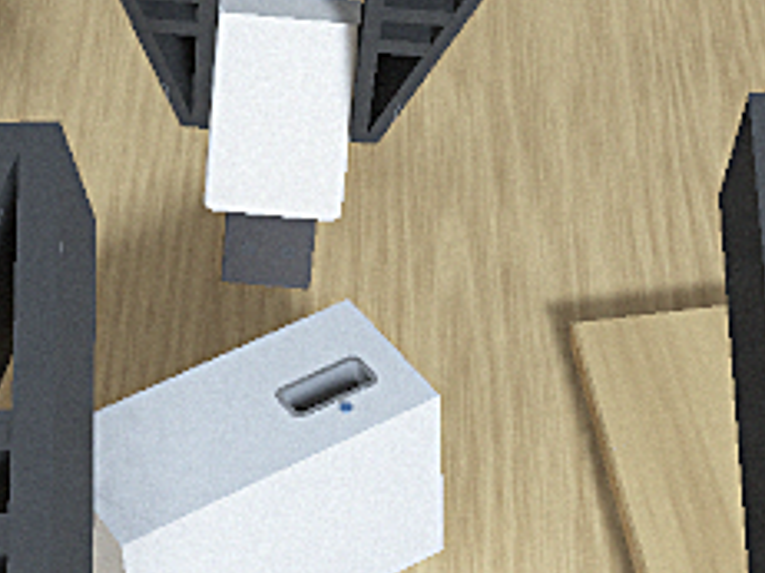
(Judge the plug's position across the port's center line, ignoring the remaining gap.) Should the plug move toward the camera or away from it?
away
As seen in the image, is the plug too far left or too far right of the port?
Too far left
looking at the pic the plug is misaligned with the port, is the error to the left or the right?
to the left
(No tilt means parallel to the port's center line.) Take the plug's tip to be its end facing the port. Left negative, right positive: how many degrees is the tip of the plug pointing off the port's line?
-8.3°
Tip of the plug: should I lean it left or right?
Right.
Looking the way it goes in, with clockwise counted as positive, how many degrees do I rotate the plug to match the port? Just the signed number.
-33.3
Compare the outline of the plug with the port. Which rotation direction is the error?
Clockwise
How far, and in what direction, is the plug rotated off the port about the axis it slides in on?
33.3 degrees clockwise
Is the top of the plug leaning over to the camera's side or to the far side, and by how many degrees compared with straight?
To the far side, 8.7 degrees.
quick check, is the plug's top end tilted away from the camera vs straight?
yes
